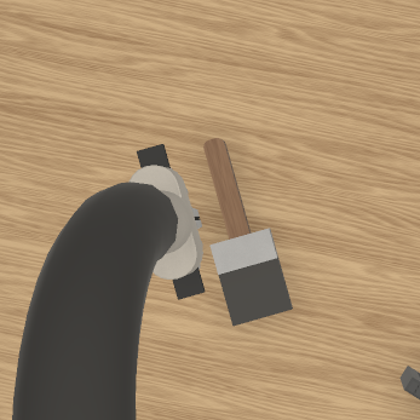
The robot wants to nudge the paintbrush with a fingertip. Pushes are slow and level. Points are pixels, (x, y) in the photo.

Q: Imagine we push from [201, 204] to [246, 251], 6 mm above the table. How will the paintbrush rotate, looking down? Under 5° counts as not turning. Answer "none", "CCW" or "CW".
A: none
